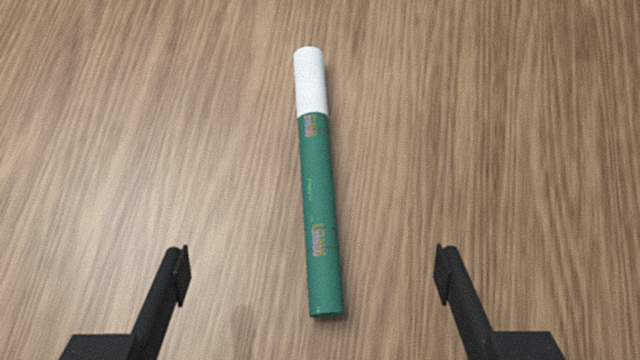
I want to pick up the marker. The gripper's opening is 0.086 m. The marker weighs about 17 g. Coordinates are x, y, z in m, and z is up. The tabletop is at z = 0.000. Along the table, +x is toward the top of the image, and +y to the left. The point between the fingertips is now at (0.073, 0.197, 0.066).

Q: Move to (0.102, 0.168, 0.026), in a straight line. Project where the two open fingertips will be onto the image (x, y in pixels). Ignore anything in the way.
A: (282, 218) and (475, 218)

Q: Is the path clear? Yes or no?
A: Yes

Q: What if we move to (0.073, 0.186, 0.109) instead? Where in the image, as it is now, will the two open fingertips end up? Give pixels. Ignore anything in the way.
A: (196, 222) and (507, 221)

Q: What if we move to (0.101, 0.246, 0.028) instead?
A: (101, 218) and (298, 217)

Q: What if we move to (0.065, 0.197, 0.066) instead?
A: (187, 282) and (436, 280)
